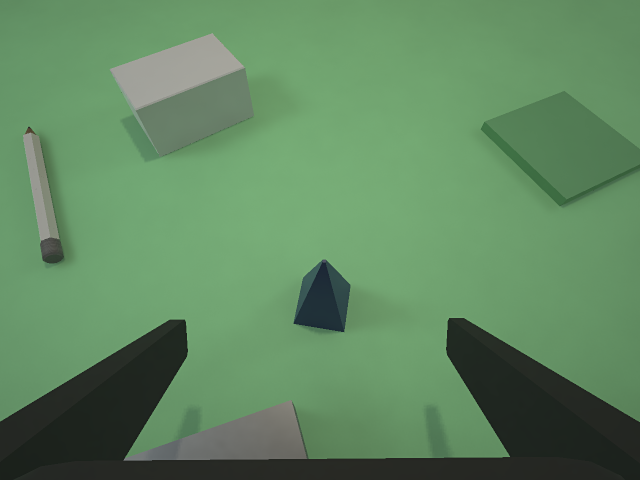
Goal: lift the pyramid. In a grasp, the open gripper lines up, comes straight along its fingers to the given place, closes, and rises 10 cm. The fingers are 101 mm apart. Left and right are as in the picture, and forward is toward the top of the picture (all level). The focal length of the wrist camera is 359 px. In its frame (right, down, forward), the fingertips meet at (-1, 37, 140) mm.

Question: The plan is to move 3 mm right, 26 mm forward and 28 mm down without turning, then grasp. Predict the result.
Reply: It slips out as the fingers close.
